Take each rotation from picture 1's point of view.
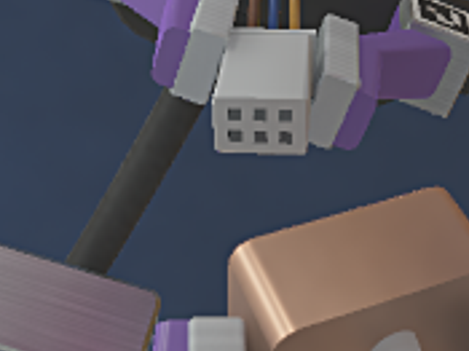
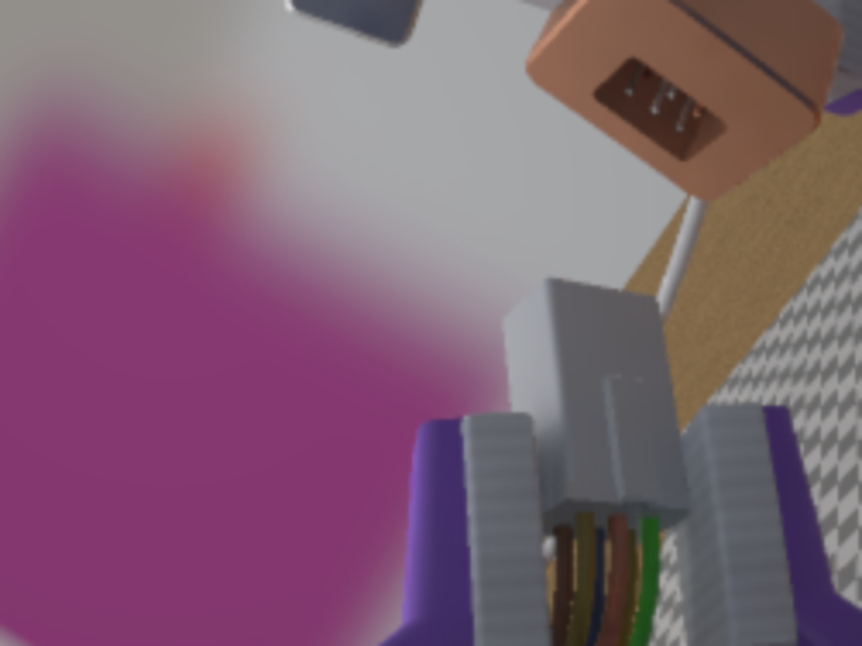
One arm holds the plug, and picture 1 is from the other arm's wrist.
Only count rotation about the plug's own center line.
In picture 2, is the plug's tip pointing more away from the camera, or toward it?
Away
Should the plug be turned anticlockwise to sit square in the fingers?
No
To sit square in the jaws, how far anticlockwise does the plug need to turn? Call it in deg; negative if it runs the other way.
-20
